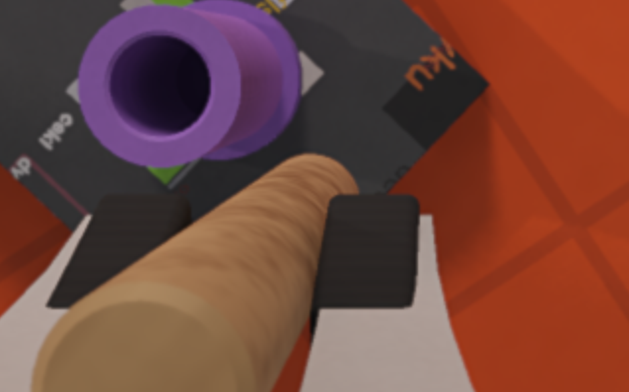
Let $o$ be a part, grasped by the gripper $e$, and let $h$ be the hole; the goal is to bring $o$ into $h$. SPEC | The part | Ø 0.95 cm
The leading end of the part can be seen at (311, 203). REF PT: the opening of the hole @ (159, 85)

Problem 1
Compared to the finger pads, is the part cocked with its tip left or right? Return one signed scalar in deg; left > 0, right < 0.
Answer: 0
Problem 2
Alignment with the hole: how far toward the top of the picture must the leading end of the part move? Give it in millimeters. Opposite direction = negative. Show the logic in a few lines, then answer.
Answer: Tip at (311, 203), hole at (159, 85)
Gap along the axis ≈ 5.2 mm
Pushed straight in, it lands at (316, 197)
Its miss has a component of 111.3 px toward the bottom of the picture
Scale that way ≈ 9.95 px/mm
Offset = 111.3 / 9.95 = 11.2 mm
So: +11.2
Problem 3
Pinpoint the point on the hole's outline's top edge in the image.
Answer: (159, 34)
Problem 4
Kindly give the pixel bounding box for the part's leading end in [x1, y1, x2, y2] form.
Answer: [269, 161, 353, 245]
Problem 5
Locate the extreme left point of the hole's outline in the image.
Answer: (108, 85)
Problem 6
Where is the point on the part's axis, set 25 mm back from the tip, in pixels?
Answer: (277, 241)
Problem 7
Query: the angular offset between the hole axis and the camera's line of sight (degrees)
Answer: 13
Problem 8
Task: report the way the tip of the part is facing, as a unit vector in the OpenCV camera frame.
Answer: [0.00, -0.02, 1.00]
